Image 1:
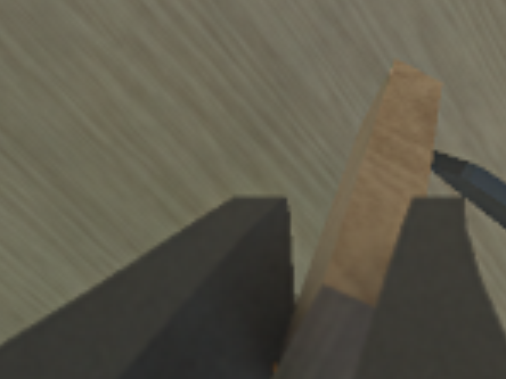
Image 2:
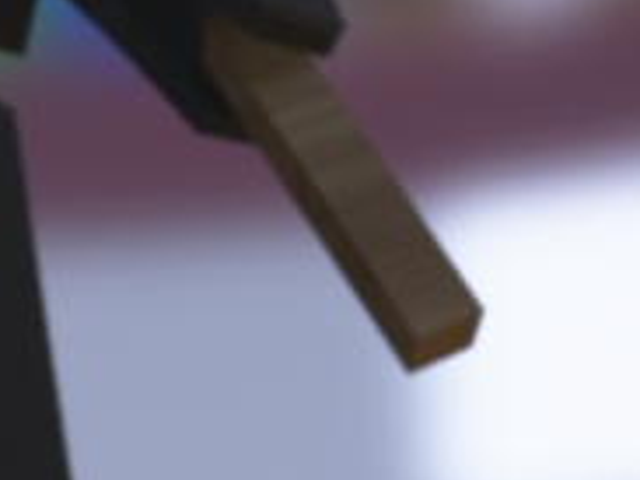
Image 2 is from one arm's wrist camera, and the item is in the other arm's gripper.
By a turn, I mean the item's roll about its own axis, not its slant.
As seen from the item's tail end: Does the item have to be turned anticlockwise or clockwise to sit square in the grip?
anticlockwise
